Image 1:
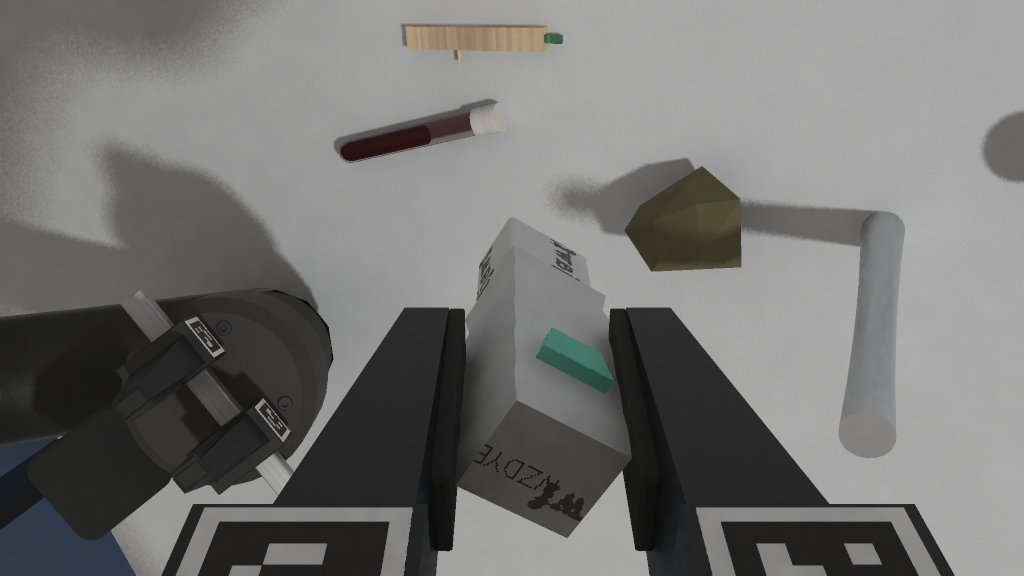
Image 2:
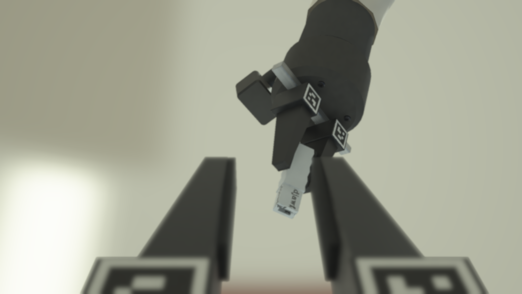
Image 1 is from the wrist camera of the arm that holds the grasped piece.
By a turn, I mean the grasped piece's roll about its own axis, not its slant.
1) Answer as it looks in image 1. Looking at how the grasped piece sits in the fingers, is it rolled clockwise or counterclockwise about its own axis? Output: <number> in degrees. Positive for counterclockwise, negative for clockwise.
-30.9

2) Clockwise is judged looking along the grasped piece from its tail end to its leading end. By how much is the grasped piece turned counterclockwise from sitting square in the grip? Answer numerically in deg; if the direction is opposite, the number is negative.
-30.9

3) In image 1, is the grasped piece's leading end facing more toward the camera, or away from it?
away

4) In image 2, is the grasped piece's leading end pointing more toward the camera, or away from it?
toward
